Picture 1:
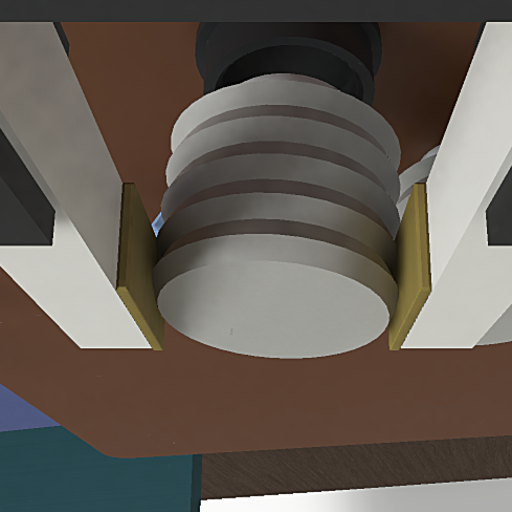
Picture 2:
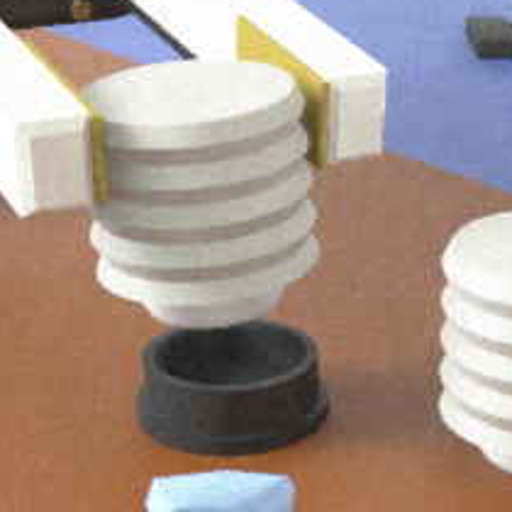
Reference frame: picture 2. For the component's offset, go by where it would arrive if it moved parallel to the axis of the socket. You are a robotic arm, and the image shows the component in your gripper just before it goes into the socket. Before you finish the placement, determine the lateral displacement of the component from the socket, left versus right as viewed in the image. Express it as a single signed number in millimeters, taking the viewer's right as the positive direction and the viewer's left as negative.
-2.3 mm

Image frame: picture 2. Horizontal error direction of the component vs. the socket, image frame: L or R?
L

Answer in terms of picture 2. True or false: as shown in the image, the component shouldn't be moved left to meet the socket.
True

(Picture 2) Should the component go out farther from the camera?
No

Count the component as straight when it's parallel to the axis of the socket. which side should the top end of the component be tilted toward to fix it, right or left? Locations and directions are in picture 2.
right

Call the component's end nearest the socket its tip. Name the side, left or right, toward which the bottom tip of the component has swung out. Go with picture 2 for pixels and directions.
right

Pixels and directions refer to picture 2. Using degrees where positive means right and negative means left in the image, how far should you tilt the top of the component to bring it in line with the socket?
4°

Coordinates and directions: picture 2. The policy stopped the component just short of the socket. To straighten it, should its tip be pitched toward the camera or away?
Its tip should be pitched toward the camera.

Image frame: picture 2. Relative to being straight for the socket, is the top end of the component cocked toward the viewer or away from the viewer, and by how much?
Toward the viewer, 2°
